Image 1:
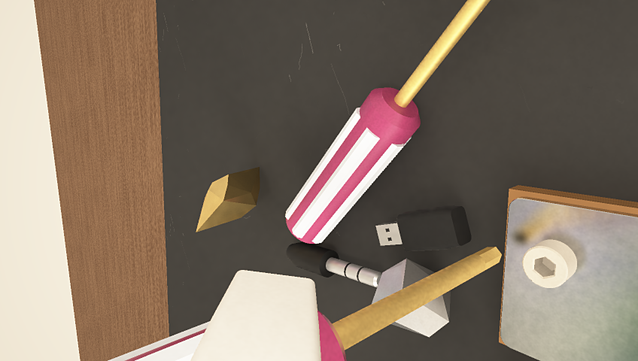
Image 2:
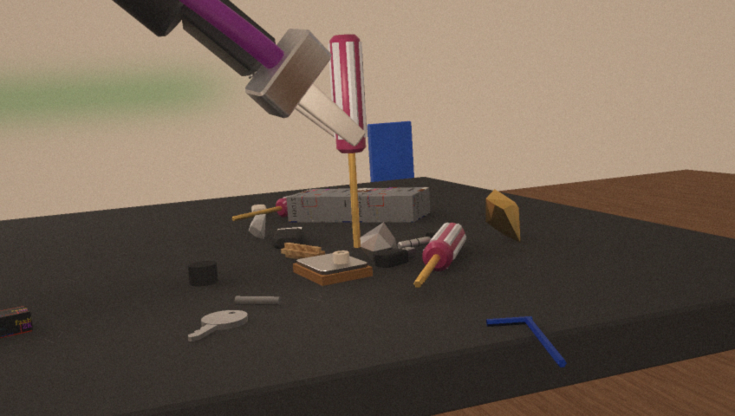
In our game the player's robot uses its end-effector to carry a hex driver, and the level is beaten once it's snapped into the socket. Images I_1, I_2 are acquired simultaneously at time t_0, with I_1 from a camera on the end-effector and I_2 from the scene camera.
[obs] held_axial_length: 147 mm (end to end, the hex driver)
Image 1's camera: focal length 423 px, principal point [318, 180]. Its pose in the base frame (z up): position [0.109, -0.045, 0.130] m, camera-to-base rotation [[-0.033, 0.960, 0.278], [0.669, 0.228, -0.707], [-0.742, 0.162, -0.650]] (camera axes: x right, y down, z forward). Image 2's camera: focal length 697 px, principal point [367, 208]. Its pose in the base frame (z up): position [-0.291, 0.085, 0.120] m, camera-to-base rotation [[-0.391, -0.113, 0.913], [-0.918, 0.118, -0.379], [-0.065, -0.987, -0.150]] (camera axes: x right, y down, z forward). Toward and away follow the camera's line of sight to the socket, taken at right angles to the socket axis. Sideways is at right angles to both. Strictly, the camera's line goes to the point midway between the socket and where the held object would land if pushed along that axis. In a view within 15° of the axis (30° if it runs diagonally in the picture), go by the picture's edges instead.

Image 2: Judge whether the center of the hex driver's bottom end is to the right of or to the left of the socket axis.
Right
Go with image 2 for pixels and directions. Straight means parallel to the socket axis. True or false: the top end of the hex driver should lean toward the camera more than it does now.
False
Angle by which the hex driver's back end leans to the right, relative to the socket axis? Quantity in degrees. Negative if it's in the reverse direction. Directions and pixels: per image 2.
0
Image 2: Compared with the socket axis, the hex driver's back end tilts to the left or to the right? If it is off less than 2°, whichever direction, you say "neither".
neither
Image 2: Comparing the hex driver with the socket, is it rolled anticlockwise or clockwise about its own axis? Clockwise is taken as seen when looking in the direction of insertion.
Clockwise
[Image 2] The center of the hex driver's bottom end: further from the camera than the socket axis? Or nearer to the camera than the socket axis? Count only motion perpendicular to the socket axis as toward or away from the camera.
Further
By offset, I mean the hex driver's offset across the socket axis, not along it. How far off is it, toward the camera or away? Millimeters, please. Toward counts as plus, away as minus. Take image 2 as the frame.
-5.2 mm
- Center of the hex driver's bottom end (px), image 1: [493, 254]
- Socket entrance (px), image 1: [543, 267]
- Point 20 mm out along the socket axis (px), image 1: [509, 292]
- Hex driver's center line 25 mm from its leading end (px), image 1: [446, 279]
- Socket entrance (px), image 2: [340, 252]
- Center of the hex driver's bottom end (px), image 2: [357, 247]
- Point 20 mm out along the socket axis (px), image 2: [338, 224]
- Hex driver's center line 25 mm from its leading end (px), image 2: [355, 212]
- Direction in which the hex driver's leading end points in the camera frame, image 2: [0.06, 0.98, 0.18]
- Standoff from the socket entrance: 1.7 mm
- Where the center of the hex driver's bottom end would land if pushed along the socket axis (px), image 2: [357, 249]
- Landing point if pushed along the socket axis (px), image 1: [496, 252]
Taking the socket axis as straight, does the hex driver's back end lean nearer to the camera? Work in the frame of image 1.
Yes
